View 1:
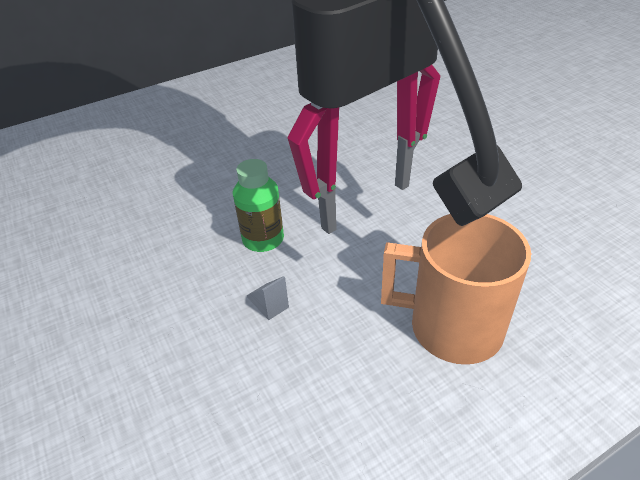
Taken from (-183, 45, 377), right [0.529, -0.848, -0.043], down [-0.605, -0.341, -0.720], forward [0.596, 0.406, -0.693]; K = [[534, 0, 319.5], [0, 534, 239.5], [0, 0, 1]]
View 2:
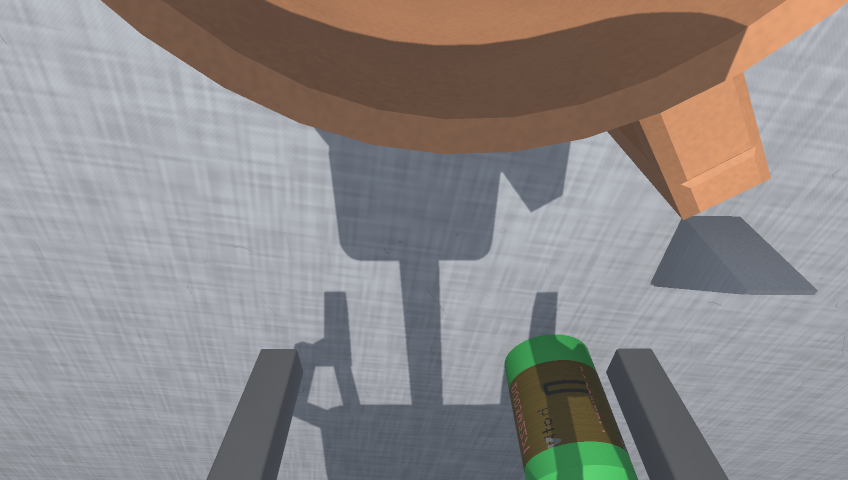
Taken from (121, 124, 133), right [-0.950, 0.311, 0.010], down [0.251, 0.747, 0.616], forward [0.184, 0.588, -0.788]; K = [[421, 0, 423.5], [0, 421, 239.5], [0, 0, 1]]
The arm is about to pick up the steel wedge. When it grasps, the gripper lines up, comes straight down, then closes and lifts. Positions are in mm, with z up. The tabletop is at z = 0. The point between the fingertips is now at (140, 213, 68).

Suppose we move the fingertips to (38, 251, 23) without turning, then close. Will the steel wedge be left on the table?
No
